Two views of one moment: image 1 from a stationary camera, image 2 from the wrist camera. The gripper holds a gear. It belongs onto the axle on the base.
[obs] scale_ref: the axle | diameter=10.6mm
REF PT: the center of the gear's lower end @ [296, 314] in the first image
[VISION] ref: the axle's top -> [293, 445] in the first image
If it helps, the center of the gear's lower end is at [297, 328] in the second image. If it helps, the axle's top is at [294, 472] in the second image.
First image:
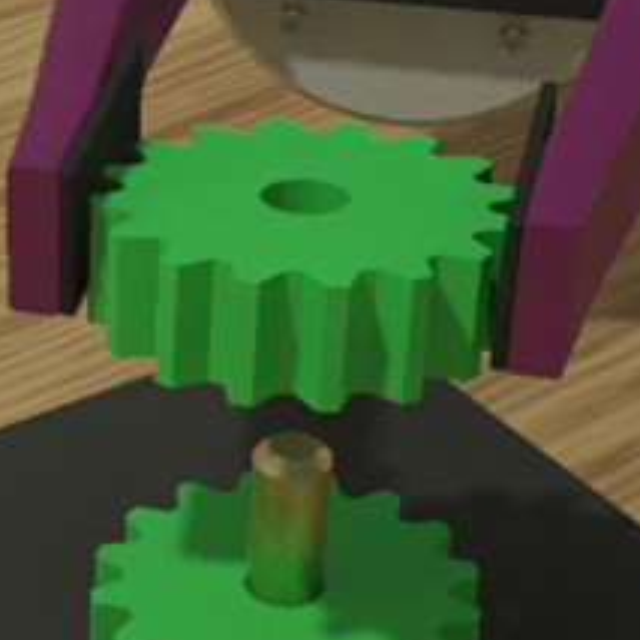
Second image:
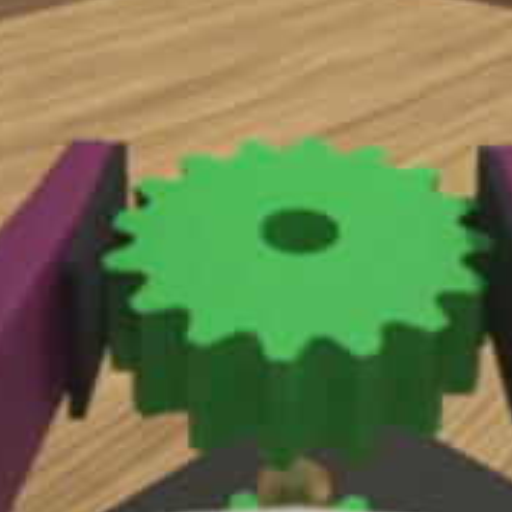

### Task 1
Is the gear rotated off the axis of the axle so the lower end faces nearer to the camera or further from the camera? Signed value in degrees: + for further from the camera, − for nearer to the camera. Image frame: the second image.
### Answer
7
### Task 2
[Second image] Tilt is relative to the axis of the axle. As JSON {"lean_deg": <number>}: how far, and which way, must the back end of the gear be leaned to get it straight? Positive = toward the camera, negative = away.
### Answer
{"lean_deg": -7}
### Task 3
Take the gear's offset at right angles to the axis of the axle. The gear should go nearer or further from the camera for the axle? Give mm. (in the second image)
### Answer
Nearer, 2.2 mm.
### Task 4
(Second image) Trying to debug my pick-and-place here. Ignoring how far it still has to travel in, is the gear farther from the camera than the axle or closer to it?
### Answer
Farther
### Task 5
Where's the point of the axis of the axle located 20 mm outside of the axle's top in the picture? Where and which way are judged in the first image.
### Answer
[300, 319]
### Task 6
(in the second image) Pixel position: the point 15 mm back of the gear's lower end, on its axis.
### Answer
[299, 238]
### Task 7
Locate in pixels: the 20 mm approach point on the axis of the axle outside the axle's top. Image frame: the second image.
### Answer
[295, 349]
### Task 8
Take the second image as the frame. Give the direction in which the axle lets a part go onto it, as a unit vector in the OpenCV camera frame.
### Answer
[-0.01, 0.97, 0.23]
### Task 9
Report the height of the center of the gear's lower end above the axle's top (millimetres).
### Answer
22.0 mm
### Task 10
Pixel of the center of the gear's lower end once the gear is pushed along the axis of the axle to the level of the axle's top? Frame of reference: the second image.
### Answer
[296, 463]
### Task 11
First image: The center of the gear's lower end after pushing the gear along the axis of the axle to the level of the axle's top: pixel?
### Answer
[288, 454]
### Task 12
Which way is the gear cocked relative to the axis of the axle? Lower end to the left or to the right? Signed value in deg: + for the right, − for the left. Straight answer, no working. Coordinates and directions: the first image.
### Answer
-1
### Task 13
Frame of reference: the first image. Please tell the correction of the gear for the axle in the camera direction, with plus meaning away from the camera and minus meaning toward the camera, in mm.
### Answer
+2.1 mm
